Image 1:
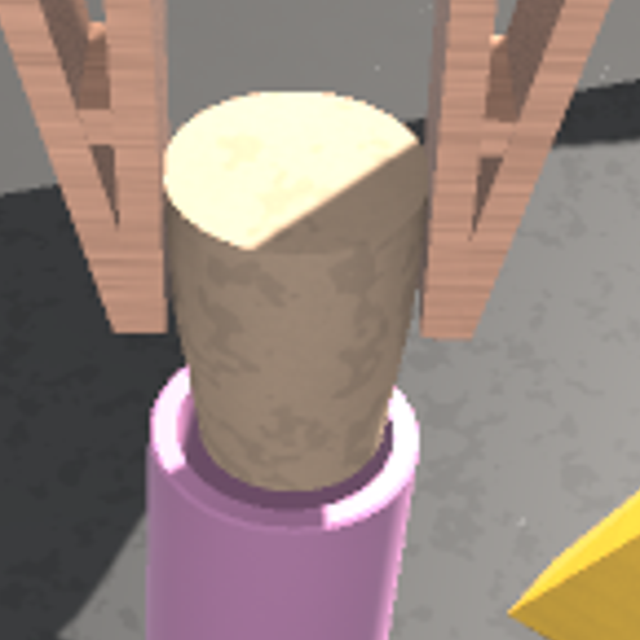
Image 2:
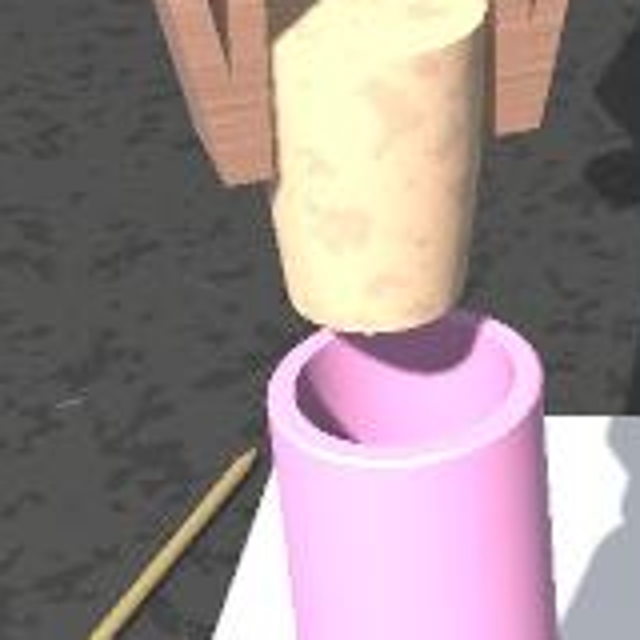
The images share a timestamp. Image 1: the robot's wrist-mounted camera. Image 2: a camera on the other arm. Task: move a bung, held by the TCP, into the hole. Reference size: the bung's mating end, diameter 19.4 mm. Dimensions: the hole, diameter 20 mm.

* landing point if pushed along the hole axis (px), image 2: x=382, y=346
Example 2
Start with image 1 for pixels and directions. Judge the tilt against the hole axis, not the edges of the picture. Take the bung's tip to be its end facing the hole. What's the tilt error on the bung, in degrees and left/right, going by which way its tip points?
2.8° right
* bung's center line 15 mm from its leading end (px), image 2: x=371, y=140
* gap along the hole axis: 6.8 mm
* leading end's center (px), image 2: x=376, y=284
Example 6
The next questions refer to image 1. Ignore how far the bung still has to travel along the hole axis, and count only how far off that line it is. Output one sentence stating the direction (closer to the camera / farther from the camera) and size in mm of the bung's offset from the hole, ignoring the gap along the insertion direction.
The bung is 5.9 mm closer to the camera.
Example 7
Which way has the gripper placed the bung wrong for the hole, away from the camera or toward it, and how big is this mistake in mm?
Toward the camera, 5.9 mm.
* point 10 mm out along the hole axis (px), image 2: x=396, y=286
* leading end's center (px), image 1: x=291, y=424
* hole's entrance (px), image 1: x=285, y=428
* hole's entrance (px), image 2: x=405, y=379
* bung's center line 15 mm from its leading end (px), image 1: x=294, y=296
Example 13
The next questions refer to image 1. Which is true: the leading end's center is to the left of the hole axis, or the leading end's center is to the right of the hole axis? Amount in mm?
0.5 mm right
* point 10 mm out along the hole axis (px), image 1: x=292, y=350
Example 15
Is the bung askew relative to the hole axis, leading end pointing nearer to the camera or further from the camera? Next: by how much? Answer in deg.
0.4 deg nearer
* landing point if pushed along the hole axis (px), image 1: x=286, y=476
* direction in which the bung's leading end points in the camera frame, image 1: [-0.07, 0.72, 0.69]
